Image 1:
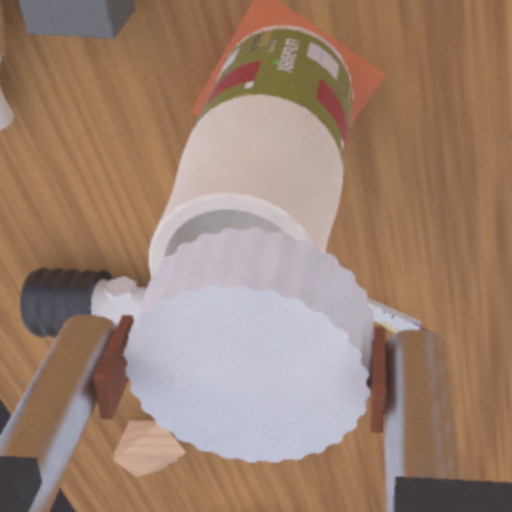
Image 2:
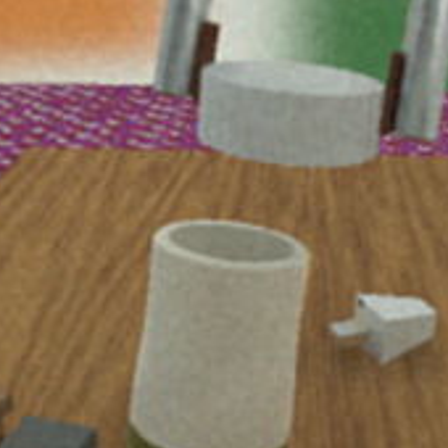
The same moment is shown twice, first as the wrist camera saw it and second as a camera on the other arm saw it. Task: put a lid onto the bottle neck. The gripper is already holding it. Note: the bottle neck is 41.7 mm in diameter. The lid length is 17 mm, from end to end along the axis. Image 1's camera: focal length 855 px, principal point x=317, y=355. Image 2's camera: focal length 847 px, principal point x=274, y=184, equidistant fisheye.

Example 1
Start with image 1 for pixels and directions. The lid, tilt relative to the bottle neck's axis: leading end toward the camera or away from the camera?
Toward
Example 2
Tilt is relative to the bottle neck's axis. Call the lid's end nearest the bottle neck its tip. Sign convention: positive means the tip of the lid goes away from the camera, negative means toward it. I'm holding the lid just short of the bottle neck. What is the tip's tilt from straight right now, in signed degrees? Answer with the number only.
-5.3
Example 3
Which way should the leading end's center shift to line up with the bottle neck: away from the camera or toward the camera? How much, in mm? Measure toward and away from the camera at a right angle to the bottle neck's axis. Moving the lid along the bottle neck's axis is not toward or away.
Away, 8.6 mm
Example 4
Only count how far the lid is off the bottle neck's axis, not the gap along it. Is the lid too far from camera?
No
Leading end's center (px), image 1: x=259, y=323
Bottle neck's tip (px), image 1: x=234, y=273
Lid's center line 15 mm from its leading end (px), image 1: x=248, y=373
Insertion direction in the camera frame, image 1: [0.08, -0.61, 0.79]
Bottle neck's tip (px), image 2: x=232, y=241
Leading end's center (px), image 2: x=287, y=141
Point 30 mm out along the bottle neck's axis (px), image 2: x=246, y=131
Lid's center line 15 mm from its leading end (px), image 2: x=293, y=85
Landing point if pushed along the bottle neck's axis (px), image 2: x=273, y=242
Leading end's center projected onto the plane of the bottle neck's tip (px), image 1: x=275, y=252
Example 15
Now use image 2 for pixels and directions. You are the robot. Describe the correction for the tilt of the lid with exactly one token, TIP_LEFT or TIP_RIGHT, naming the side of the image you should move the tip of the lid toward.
TIP_LEFT
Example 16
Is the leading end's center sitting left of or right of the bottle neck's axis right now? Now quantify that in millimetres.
Right, 11.0 mm
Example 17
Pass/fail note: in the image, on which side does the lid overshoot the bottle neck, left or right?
Right
